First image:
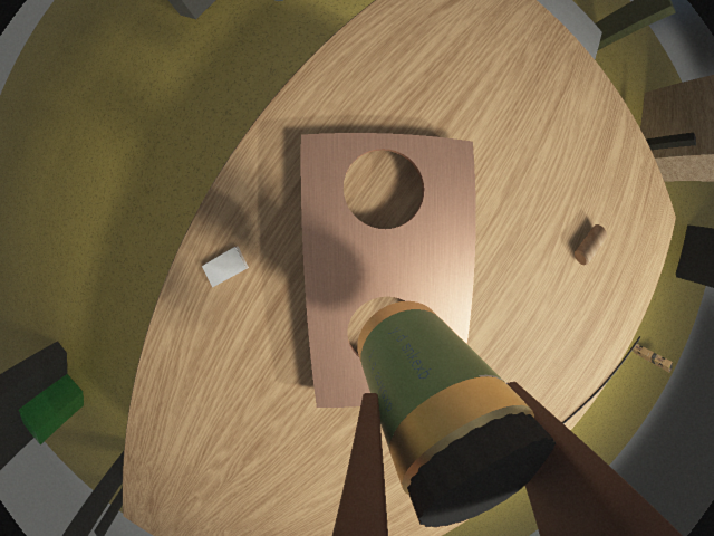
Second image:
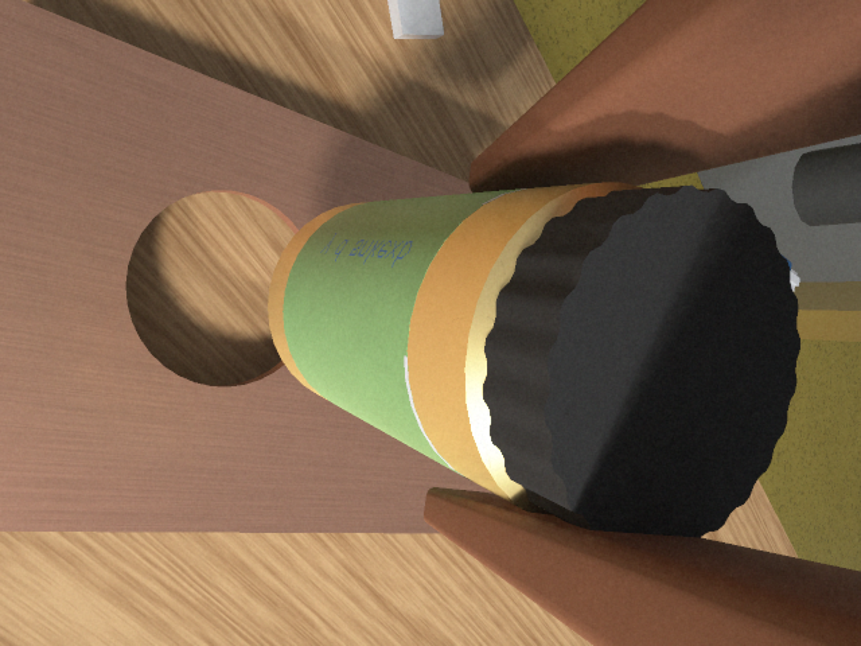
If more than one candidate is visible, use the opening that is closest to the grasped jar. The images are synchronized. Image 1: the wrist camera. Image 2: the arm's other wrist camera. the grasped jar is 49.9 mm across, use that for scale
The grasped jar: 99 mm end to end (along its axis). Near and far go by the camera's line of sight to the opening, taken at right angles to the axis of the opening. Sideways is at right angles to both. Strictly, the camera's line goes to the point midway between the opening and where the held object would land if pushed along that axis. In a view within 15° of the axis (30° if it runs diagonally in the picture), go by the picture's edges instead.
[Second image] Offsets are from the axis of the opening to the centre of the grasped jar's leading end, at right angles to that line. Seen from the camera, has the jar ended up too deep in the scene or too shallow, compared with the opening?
Too deep
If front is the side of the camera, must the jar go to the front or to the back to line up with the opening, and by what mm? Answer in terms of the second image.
To the front, 16.2 mm.
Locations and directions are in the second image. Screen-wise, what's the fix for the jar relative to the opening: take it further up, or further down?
Take it further up on the screen.
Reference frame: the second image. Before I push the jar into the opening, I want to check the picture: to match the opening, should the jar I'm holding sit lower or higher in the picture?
higher
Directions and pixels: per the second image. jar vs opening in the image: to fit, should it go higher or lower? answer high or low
high
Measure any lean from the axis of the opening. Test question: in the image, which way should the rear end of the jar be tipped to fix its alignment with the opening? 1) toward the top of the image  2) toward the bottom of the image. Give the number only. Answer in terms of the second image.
1
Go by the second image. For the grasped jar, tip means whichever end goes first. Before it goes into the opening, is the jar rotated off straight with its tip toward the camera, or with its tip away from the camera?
It's rotated with its tip away from the camera.
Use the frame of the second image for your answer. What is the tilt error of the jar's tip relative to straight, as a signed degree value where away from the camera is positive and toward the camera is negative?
+6.1°
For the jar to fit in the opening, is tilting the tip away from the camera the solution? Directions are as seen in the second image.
No
